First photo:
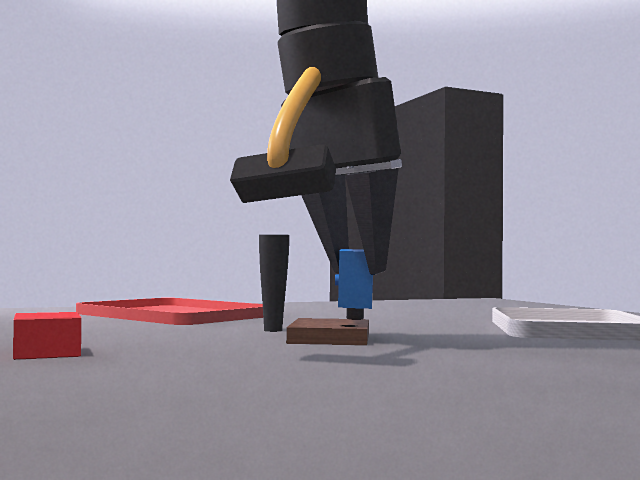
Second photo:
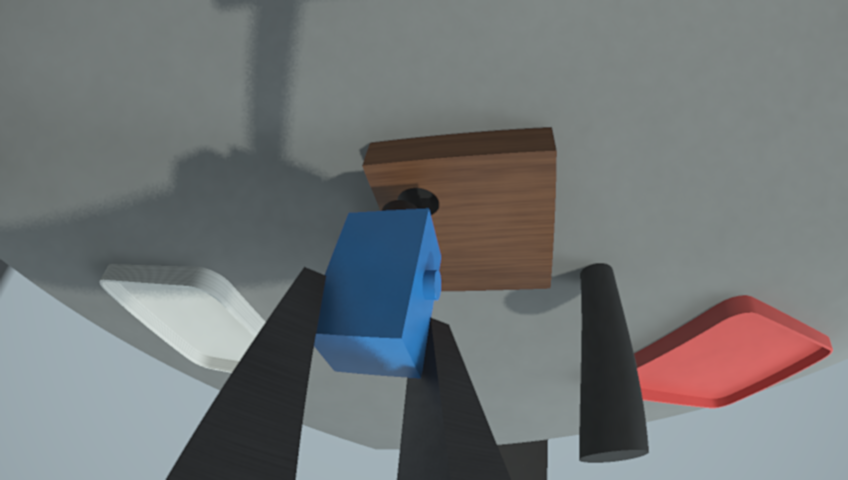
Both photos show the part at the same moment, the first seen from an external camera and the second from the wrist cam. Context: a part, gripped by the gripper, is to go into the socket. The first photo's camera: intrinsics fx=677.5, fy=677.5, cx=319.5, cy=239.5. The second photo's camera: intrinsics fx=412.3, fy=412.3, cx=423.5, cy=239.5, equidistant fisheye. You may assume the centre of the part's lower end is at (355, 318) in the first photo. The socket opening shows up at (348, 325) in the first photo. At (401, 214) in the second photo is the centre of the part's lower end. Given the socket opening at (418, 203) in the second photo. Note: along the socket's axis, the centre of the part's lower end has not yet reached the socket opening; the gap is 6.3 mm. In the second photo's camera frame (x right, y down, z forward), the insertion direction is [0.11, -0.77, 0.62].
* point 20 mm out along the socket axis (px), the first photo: (349, 301)
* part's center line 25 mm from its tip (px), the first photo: (355, 288)
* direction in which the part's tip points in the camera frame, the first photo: [-0.02, 1.00, 0.06]
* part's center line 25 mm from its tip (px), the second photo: (386, 269)
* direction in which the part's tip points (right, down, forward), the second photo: [0.15, -0.73, 0.67]
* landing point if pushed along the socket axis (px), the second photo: (404, 201)
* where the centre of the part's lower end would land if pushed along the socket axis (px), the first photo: (354, 326)
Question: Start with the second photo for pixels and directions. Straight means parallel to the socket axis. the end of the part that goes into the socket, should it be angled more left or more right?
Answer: left
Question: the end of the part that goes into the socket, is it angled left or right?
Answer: right
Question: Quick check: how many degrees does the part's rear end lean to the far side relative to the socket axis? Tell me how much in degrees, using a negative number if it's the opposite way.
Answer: -4
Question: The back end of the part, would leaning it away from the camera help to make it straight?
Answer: Yes
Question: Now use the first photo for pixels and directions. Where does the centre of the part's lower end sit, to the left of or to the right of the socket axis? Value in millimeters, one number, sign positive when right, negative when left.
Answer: +4.9
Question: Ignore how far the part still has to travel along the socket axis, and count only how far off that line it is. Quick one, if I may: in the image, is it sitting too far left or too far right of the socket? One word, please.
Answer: right
